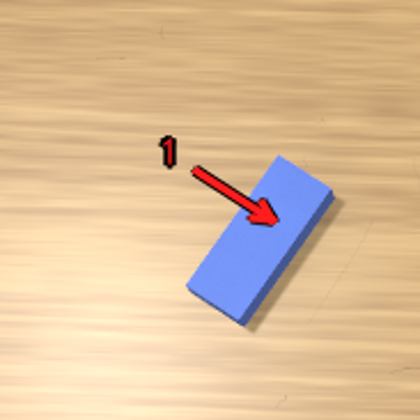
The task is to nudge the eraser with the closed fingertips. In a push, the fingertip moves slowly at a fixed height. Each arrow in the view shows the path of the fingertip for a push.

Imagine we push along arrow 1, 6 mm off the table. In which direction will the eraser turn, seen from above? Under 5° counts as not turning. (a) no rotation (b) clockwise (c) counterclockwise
b
